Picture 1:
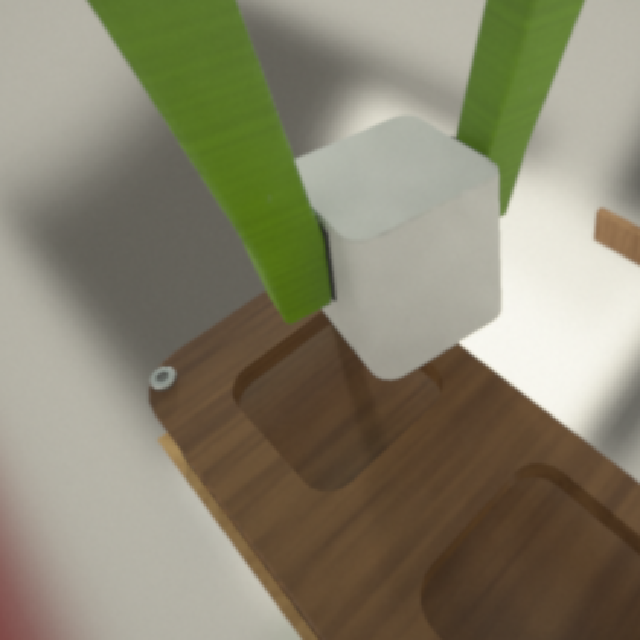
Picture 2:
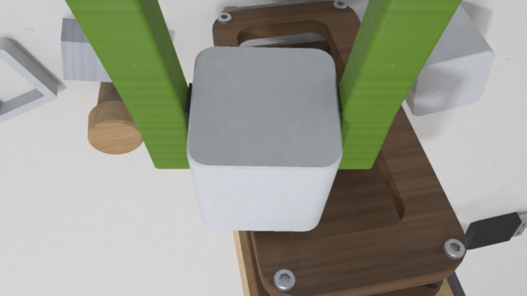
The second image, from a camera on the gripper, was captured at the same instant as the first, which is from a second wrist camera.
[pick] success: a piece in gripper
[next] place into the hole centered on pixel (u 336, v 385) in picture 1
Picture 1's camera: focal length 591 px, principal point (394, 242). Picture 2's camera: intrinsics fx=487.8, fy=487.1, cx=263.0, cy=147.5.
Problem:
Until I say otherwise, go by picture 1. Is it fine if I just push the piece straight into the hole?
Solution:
Not yet. Swing the piece's tail end 4° right and 6° toward the camera, pivoting on its leading end. Twist it 11° counterclockwise, as seen from its tail end. Shift the piece 17.2 mm left and 12.8 mm toward the camera. Then guide it straight in.
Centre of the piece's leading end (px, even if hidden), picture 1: (407, 304)
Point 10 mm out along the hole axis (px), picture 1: (331, 358)
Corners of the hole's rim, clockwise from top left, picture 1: (220, 386), (345, 293), (455, 383), (325, 506)
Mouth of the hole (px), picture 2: (332, 179)
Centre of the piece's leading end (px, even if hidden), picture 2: (260, 176)
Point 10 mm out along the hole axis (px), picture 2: (337, 159)
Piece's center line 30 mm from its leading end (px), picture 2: (264, 116)
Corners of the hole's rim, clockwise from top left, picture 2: (262, 142), (370, 126), (411, 222), (286, 244)
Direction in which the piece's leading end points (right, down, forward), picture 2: [-0.03, 0.50, 0.87]
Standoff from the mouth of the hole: 7.5 mm
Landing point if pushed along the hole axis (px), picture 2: (260, 191)
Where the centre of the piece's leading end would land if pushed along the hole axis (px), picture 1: (408, 325)
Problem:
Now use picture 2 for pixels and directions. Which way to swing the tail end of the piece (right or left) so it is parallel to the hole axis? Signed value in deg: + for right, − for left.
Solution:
-2
